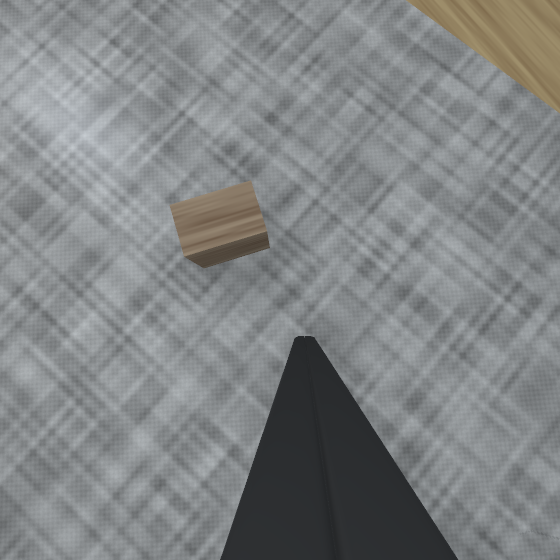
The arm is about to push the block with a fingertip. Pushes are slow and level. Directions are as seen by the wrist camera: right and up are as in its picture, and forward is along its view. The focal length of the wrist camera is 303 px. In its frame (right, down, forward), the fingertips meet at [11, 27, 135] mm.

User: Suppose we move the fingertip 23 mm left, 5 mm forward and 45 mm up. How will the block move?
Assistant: It slides, and turns counterclockwise by about 15° (seen from above).

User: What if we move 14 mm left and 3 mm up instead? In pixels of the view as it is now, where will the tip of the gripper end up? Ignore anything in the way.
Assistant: [272, 332]
